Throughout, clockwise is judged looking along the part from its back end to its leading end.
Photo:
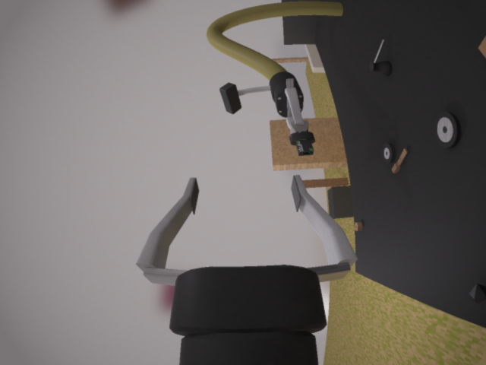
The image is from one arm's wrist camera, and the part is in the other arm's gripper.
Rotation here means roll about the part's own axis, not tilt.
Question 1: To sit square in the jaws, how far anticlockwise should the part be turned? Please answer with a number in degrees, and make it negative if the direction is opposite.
-0.5

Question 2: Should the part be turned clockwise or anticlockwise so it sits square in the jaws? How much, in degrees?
Clockwise, 0.5°
